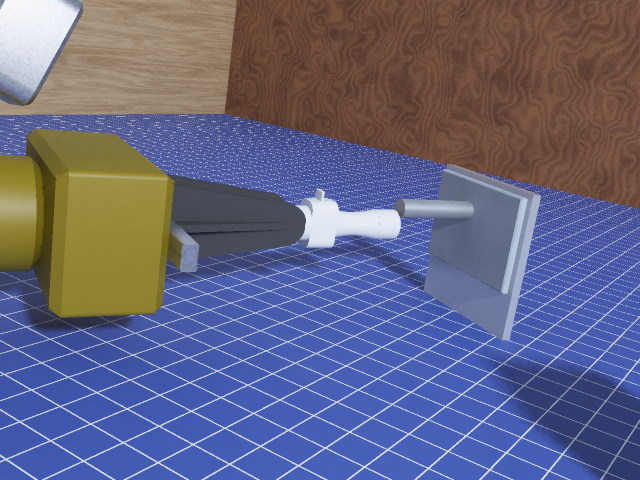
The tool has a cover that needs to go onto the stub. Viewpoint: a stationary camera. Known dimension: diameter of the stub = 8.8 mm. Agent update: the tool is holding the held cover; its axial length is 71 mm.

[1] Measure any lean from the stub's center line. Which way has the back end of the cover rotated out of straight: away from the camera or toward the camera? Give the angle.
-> Away from the camera, 1.7°
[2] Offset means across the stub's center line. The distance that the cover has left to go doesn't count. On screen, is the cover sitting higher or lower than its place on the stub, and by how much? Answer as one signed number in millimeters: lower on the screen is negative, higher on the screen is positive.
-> -7.6 mm
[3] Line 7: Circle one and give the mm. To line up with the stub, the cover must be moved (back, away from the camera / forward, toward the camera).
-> Forward, toward the camera, 1.9 mm
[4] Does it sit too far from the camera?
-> Yes.
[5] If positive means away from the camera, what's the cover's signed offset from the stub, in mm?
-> +1.9 mm
